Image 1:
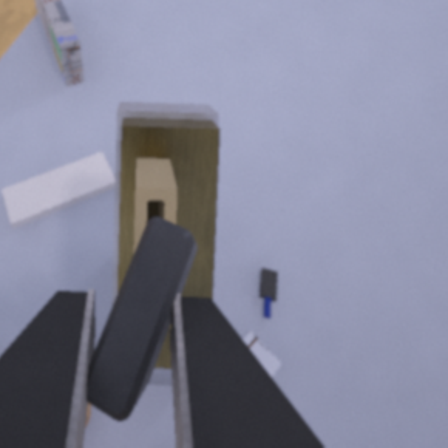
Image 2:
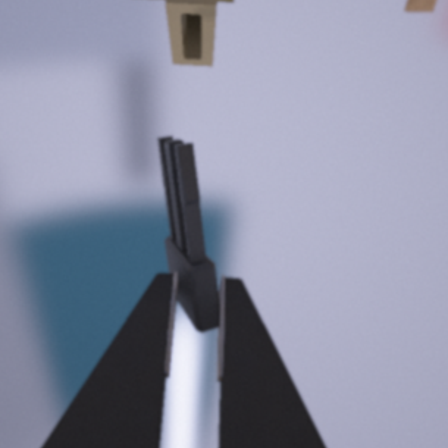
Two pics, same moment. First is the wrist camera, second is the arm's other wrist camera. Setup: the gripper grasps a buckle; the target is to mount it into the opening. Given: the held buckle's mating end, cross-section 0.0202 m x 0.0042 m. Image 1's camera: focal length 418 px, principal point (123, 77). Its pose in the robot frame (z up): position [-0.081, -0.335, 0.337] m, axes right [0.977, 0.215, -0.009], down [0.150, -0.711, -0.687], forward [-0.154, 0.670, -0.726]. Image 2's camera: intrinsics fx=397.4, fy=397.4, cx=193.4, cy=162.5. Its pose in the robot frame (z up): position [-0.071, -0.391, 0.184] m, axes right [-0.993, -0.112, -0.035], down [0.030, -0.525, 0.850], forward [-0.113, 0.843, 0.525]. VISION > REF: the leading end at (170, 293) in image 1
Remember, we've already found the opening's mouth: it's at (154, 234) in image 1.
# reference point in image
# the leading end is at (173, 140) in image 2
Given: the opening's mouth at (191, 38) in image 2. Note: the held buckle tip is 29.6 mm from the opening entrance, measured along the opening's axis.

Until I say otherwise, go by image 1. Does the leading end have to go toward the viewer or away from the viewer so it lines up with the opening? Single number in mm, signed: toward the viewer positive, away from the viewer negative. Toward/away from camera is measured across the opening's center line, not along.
+1

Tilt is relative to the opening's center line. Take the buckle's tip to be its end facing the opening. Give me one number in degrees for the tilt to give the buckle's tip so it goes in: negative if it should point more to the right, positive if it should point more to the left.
+6°

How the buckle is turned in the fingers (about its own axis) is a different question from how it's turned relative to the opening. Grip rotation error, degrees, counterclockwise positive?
-22°

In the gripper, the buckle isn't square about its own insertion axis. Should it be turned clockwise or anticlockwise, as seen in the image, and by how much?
anticlockwise, 22°

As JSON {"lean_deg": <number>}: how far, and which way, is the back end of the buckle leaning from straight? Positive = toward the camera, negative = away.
{"lean_deg": 30}

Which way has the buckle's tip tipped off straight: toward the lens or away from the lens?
Away from the lens, by 30°.

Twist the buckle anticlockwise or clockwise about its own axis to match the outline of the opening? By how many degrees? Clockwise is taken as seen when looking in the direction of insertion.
anticlockwise, 20°
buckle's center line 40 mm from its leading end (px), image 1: (146, 307)
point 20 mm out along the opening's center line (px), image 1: (157, 269)
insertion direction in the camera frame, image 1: [0.04, -0.08, 1.00]
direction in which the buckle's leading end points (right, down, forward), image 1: [0.19, 0.41, 0.89]
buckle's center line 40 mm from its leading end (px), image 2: (191, 284)
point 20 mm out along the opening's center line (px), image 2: (186, 106)
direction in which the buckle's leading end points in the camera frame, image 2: [-0.11, -0.97, -0.21]
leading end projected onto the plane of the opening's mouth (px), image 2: (182, 37)
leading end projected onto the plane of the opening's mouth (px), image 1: (163, 235)
